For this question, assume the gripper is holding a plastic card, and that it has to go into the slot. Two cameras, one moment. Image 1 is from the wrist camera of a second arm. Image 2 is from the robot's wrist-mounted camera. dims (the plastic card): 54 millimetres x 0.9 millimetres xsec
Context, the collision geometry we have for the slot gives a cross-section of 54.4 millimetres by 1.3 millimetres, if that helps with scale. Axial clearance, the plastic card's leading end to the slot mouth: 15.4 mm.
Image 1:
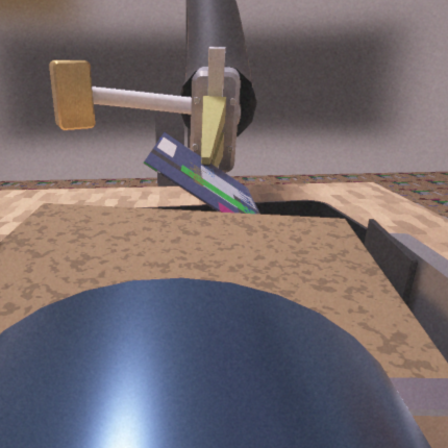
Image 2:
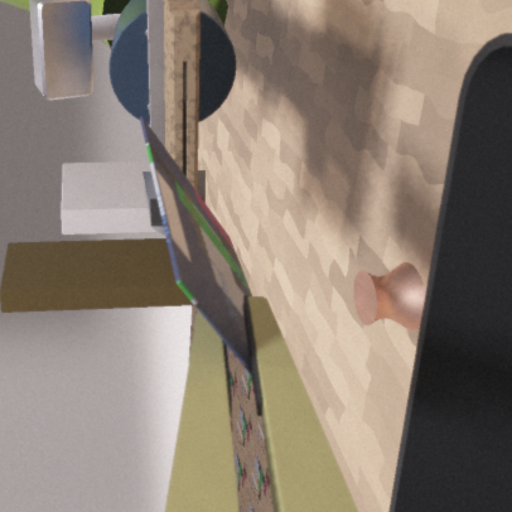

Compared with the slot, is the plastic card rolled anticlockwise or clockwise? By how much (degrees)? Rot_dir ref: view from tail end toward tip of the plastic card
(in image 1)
Anticlockwise, 32 deg

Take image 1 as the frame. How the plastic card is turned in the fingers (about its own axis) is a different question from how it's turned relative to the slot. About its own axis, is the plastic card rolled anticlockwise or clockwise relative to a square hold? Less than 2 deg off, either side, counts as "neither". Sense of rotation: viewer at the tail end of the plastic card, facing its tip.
Anticlockwise

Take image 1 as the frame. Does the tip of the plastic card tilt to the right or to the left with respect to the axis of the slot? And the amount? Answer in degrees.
Right, 2 deg

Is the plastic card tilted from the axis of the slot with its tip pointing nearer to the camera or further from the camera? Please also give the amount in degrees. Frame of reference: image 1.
Nearer, 5 deg

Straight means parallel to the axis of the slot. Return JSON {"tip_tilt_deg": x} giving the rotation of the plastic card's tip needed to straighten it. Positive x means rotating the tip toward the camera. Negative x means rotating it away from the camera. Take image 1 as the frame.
{"tip_tilt_deg": -5}
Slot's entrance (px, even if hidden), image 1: (185, 223)
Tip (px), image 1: (211, 206)
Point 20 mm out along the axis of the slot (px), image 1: (190, 200)
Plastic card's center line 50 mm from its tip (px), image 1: (207, 175)
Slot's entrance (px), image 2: (184, 138)
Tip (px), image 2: (186, 180)
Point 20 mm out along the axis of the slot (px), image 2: (188, 166)
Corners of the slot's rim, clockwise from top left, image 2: (183, 64), (187, 64), (186, 203), (182, 204)
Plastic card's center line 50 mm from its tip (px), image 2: (215, 268)
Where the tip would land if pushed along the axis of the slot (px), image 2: (184, 157)
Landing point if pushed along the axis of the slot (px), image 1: (210, 224)
